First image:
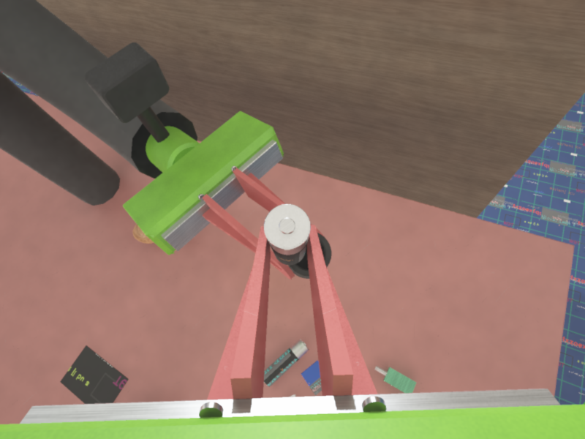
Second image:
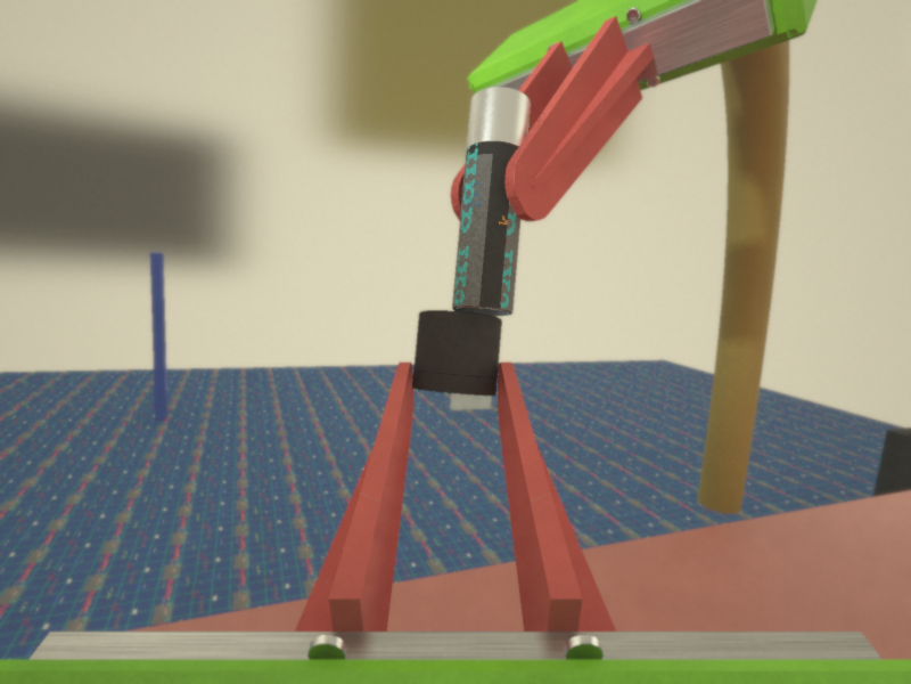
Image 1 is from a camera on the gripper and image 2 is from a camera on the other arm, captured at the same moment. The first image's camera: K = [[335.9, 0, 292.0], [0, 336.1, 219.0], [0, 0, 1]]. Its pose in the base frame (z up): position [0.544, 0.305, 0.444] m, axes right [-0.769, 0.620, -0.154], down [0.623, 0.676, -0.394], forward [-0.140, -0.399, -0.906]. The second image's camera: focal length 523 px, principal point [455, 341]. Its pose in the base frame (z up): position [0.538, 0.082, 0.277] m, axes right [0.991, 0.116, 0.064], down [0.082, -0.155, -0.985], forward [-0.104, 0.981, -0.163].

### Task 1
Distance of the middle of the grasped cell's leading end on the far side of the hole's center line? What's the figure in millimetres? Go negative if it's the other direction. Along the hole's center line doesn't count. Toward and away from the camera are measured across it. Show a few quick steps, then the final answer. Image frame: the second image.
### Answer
Tip at [482, 312], hole at [460, 316]
Gap along the axis ≈ 0.7 mm
Pushed straight in, it lands at [482, 314]
Its miss has a component of 3.4 px to the near side
Scale that way ≈ 0.38 px/mm
Offset = 3.4 / 0.38 = 8.9 mm
Answer: -8.9
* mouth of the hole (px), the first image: [308, 253]
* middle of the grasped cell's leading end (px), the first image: [289, 249]
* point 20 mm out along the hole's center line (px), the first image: [310, 247]
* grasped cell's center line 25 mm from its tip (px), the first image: [288, 242]
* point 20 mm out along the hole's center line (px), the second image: [466, 253]
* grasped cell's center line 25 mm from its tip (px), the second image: [489, 230]
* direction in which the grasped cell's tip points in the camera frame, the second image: [-0.09, 0.99, -0.07]
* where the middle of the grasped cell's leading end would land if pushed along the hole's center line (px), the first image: [289, 249]
